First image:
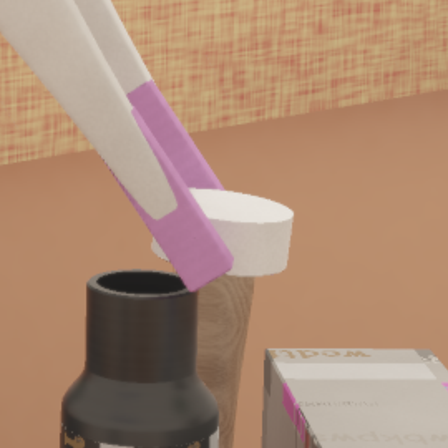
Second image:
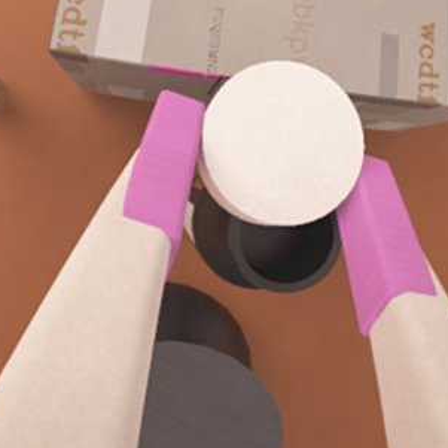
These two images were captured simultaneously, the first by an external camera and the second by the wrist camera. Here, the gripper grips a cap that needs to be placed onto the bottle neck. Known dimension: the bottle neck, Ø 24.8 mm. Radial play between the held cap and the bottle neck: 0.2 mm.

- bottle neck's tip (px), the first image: [142, 282]
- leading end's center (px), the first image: [218, 257]
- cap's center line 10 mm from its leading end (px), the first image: [224, 214]
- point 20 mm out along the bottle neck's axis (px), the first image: [144, 193]
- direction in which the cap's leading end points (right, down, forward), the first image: [-0.10, 0.98, 0.16]
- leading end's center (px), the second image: [270, 150]
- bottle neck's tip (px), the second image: [287, 236]
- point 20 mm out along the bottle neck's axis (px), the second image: [315, 248]
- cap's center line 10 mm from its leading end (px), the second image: [283, 142]
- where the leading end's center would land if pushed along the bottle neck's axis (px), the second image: [266, 150]
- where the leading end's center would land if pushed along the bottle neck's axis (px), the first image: [218, 275]

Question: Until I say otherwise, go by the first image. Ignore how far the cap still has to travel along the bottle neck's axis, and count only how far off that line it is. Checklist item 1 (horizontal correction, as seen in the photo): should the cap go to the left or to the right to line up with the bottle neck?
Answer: Left

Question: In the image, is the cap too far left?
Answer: No

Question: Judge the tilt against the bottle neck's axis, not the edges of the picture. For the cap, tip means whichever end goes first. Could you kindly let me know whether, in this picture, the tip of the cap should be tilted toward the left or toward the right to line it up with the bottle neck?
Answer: The tip should be tilted toward the right.

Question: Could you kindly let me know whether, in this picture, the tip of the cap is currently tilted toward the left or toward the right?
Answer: The tip is tilted toward the left.

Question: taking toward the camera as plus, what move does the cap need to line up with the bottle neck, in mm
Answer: +8 mm

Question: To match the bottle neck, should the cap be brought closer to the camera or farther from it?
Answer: Closer

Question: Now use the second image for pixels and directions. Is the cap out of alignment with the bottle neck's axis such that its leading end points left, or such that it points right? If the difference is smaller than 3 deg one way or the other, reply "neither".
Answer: neither
